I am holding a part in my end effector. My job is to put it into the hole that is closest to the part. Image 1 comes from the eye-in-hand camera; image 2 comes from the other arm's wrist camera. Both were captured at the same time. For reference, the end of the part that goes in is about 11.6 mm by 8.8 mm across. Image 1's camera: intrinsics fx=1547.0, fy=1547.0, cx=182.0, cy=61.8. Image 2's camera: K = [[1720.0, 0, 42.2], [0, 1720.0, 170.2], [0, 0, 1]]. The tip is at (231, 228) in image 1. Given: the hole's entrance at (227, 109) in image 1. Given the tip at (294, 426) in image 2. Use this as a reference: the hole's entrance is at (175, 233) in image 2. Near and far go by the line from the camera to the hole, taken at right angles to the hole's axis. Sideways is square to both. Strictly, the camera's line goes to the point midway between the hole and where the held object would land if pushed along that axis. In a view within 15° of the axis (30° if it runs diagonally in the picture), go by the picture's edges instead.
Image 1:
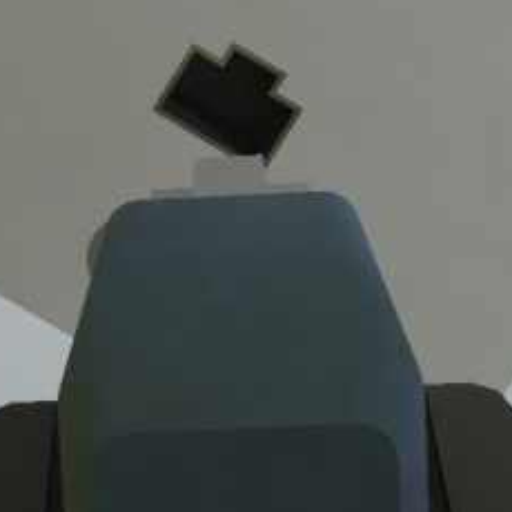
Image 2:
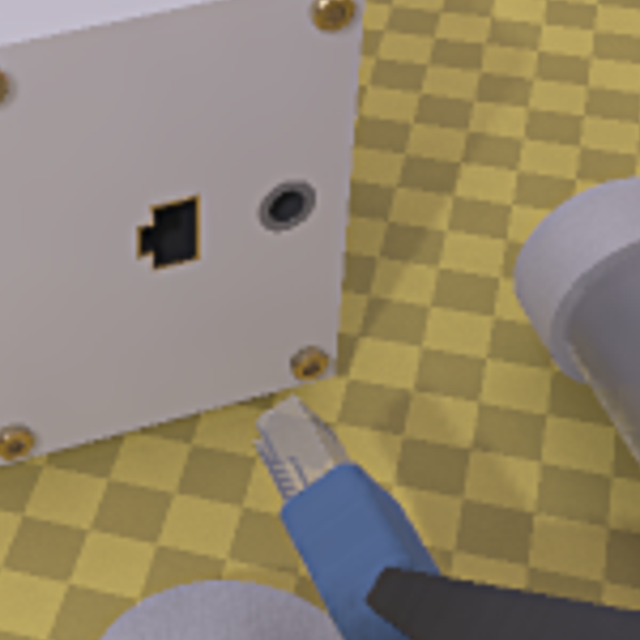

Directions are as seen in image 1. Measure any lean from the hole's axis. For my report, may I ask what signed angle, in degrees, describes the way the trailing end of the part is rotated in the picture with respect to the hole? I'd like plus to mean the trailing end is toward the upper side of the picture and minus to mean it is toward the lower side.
+2°
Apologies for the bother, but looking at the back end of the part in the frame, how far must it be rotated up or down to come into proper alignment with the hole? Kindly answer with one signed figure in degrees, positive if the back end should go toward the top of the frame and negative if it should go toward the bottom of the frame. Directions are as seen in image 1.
-2°
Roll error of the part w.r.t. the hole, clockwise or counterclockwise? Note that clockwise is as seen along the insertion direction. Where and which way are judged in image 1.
Counterclockwise
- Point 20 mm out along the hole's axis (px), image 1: (228, 154)
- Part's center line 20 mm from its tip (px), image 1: (235, 306)
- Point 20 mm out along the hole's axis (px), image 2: (225, 315)
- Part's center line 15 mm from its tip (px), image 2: (339, 508)
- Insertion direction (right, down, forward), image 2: [-0.31, -0.57, 0.77]
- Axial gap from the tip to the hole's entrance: 43.8 mm
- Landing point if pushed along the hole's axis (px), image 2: (175, 232)
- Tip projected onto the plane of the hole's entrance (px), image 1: (228, 110)
